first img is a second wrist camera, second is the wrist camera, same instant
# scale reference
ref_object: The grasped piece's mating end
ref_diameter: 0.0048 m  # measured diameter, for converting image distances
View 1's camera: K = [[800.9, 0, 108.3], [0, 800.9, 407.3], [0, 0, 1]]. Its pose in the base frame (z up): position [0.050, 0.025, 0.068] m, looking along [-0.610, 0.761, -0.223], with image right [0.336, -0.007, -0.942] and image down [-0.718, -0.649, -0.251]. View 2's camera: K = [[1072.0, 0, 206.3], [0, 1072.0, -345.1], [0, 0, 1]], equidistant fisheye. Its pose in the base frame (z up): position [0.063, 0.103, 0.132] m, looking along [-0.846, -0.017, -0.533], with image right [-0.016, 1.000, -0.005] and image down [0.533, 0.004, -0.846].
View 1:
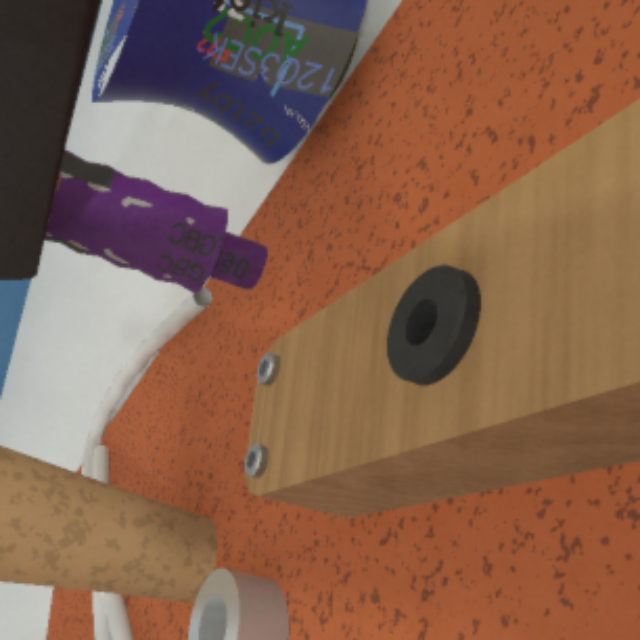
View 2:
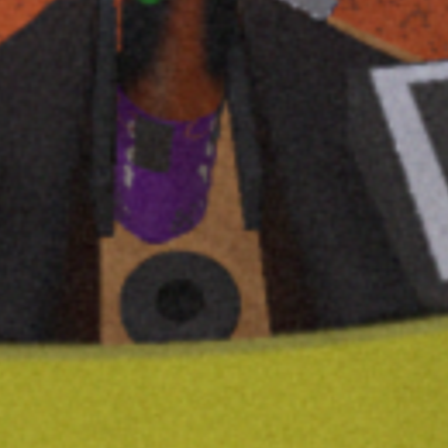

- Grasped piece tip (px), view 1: (257, 268)
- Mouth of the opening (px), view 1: (421, 322)
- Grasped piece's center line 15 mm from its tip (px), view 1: (121, 219)
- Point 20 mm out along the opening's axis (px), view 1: (259, 270)
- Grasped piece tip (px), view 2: (155, 223)
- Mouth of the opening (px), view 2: (179, 300)
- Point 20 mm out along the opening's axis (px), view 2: (174, 219)
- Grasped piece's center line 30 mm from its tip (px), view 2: (174, 34)
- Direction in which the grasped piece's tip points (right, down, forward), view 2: [-0.08, 0.85, 0.53]
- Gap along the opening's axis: 21 mm
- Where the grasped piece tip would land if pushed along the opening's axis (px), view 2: (163, 307)
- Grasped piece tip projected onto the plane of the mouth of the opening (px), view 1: (430, 324)
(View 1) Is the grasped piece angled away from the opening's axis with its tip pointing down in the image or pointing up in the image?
Down
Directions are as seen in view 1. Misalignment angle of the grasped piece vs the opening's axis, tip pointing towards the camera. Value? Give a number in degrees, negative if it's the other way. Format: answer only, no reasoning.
5
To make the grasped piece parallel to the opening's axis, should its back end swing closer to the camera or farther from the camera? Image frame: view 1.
Closer
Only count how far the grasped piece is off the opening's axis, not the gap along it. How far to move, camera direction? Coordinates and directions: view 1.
2 mm away from the camera.
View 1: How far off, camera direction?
2 mm too close to the camera.
